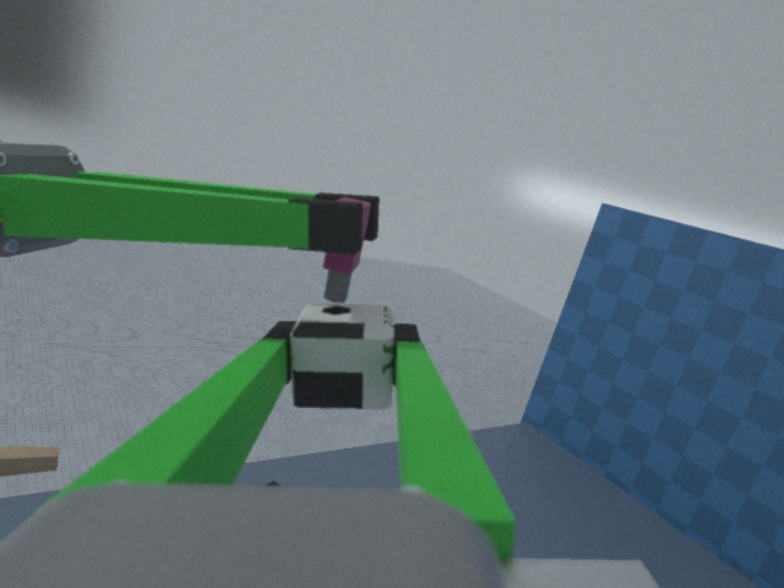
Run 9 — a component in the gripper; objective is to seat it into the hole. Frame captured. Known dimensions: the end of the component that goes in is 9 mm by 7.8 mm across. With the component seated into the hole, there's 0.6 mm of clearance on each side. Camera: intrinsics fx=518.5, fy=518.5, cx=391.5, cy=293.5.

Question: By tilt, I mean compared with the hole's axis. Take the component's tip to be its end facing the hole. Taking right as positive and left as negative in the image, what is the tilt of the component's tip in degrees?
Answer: -11°

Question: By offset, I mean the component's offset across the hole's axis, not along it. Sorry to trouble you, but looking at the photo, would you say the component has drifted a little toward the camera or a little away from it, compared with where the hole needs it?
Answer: away

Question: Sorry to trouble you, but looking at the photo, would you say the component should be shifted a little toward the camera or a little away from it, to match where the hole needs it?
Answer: toward
